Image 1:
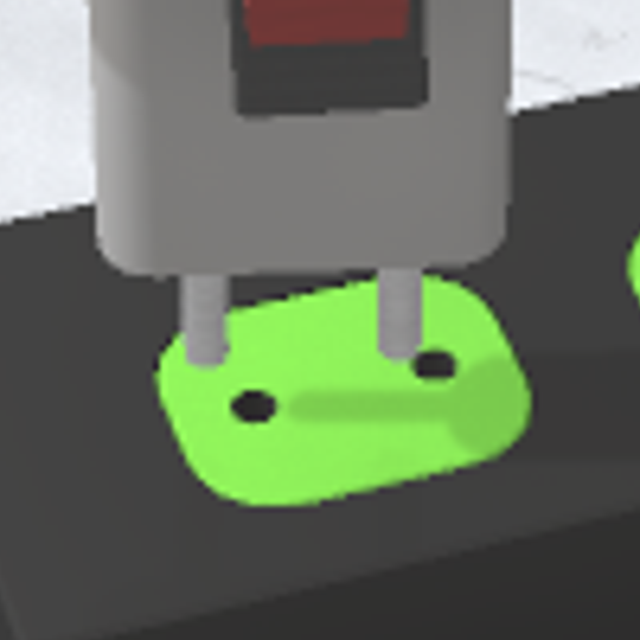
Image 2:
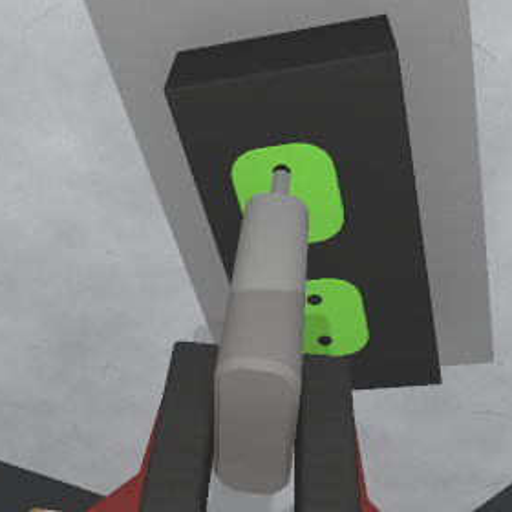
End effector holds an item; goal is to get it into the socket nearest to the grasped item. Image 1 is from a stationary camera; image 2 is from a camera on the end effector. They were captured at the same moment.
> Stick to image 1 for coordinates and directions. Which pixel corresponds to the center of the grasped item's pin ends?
(302, 352)
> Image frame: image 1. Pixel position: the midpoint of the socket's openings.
(344, 385)
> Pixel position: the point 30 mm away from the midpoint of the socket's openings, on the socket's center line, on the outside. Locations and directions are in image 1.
(344, 165)
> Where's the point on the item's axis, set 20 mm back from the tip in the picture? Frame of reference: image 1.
(302, 212)
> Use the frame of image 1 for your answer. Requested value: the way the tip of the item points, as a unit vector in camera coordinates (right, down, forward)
[-0.06, 0.73, 0.68]
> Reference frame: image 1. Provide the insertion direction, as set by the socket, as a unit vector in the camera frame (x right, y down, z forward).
[-0.06, 0.76, 0.64]
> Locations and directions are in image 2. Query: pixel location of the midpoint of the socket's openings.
(288, 198)
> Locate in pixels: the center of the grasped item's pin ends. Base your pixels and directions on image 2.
(279, 203)
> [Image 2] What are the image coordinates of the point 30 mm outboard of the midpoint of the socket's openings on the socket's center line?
(287, 282)
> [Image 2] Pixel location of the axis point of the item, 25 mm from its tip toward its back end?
(271, 275)
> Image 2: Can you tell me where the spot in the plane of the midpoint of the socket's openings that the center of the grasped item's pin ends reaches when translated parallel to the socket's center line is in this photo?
(280, 185)
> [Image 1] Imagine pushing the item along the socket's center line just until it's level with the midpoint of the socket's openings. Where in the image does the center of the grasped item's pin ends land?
(303, 405)
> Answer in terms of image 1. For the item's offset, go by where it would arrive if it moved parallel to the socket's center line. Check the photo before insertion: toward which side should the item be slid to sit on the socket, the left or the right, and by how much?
The right, 4 mm
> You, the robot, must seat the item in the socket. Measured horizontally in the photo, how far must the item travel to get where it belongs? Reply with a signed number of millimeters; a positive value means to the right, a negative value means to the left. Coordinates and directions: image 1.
+4 mm
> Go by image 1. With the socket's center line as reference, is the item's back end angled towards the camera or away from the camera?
Towards
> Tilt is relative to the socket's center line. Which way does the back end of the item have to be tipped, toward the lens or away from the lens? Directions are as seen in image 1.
Away from the lens
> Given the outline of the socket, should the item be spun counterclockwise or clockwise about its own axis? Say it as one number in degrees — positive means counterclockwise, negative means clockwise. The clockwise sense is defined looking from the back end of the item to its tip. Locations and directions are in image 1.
15
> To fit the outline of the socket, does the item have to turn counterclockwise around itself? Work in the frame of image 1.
Yes
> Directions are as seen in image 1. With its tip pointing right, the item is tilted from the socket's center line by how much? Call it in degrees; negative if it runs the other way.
0
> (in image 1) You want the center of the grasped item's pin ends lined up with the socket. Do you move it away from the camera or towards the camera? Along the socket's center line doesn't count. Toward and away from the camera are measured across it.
Away
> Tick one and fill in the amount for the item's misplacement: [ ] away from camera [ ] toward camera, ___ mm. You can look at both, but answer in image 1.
Toward camera, 3 mm
